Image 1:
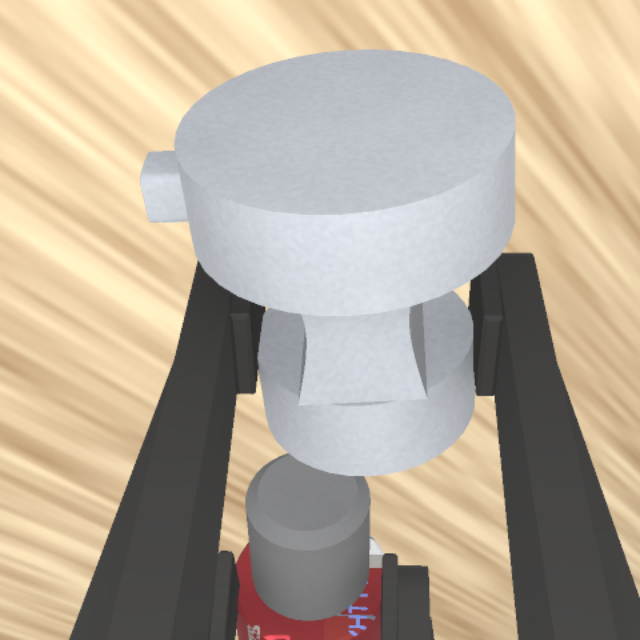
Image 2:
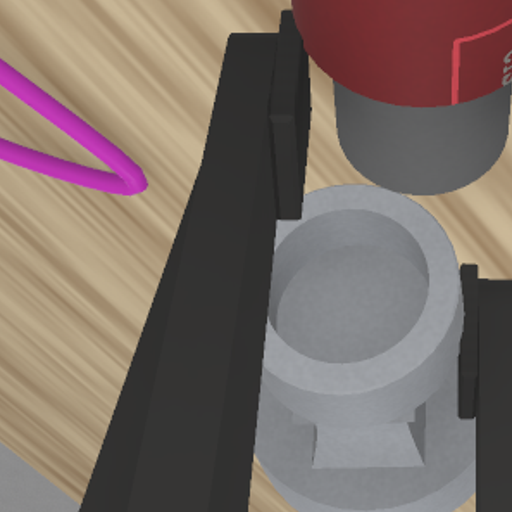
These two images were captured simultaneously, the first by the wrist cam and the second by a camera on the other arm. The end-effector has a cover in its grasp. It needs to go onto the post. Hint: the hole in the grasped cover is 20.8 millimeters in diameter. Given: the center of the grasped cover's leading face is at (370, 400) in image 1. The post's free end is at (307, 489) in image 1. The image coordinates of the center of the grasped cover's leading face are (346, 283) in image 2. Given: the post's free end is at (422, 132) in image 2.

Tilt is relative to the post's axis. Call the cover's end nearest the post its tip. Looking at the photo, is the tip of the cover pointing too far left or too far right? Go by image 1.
It's pointing too far right.
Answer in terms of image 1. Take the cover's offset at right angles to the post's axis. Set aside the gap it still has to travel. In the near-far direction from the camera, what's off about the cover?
It's too near the camera.
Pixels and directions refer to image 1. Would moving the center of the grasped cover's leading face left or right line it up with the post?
Left
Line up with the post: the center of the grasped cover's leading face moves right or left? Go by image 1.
Left
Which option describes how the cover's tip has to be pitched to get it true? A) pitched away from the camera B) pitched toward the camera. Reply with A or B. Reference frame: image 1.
A
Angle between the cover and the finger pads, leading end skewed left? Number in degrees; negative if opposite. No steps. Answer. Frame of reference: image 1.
-4
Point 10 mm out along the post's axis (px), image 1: (305, 446)
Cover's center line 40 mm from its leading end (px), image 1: (346, 142)
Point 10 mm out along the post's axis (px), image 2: (422, 181)
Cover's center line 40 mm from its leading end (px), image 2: (378, 397)
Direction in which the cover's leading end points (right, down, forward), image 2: [-0.05, -0.55, -0.83]
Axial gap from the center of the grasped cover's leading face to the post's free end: 25 mm
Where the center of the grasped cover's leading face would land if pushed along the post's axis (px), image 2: (336, 170)
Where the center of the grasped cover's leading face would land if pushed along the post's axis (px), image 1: (368, 517)
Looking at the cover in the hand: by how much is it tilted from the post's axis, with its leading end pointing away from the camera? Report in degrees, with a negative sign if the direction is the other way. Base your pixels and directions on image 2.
-4
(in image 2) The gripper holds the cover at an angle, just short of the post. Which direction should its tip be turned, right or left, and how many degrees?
Right, 5 degrees
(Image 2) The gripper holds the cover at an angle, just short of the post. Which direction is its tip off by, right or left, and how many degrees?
Left, 5 degrees
